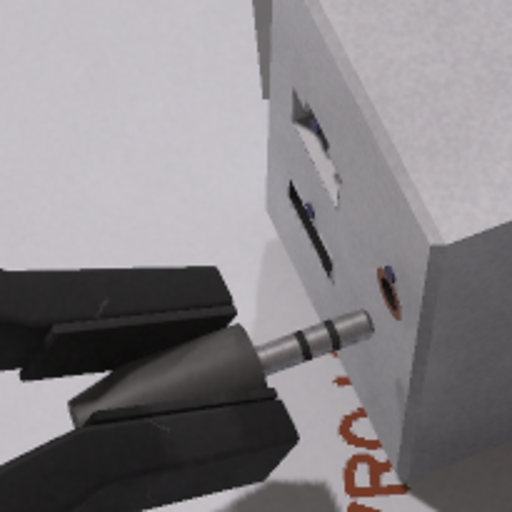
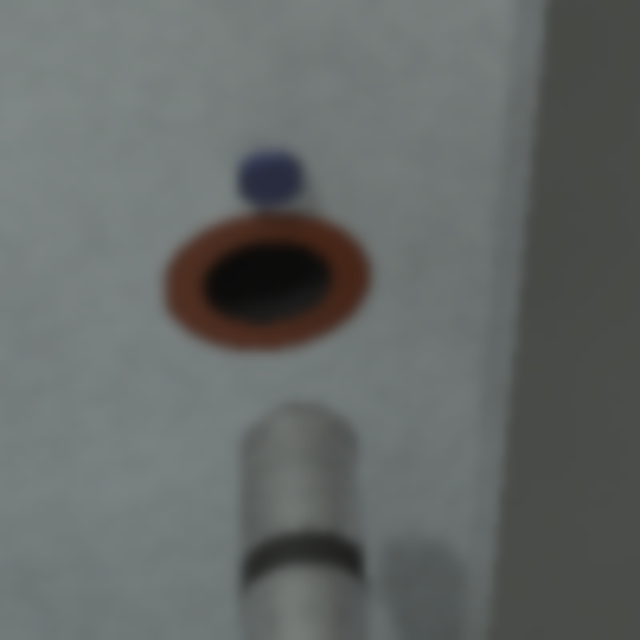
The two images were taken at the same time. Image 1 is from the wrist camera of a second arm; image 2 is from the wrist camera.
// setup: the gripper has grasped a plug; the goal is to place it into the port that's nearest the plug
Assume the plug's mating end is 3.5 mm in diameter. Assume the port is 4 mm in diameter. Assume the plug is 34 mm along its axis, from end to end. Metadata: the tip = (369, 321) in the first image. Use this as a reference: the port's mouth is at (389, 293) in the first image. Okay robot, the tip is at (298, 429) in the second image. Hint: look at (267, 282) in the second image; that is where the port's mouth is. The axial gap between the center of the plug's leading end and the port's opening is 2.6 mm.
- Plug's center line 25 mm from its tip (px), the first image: (159, 398)
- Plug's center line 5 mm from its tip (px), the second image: (304, 596)
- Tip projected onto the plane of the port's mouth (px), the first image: (390, 313)

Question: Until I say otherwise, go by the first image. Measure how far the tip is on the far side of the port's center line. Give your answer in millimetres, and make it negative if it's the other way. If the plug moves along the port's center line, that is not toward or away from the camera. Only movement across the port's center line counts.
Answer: +2.6

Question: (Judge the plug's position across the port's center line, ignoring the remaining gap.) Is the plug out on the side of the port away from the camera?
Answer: Yes
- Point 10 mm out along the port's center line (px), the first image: (305, 325)

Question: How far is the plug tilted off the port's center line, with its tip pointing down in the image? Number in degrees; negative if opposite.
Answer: +0.8

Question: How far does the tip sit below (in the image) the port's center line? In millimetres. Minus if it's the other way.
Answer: +2.1
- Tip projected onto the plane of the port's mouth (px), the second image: (294, 350)
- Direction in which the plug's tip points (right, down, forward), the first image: [0.92, -0.34, 0.19]
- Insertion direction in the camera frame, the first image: [0.92, -0.36, 0.19]
